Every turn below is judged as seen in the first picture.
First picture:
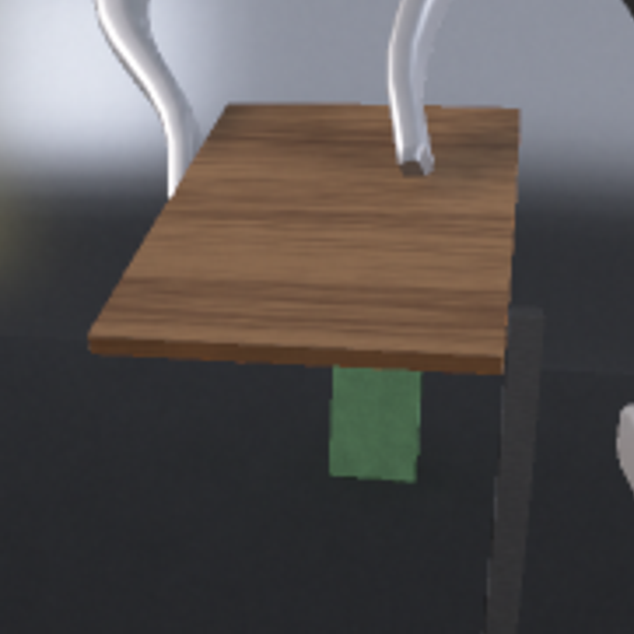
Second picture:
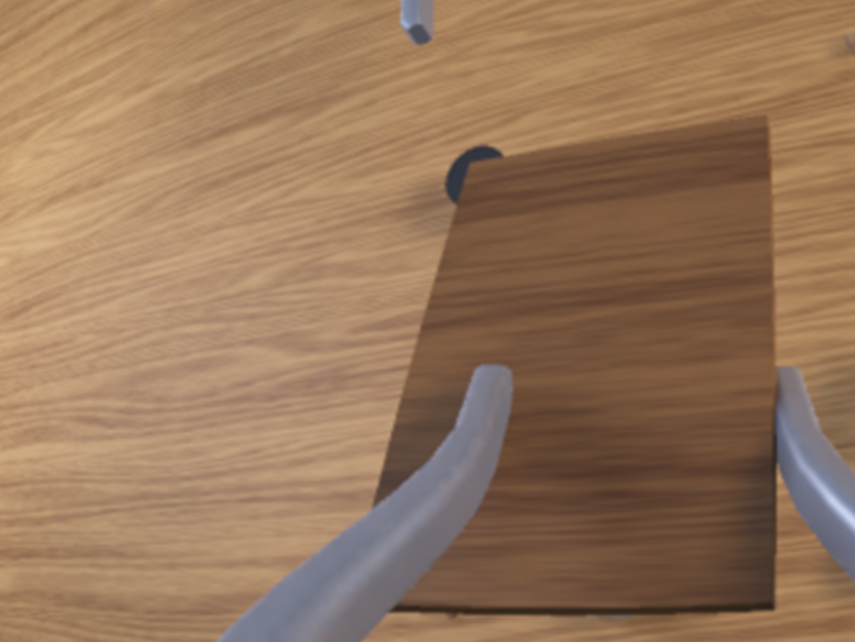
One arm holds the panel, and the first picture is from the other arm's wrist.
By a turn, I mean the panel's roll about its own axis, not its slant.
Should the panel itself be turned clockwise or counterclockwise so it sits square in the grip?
Counterclockwise
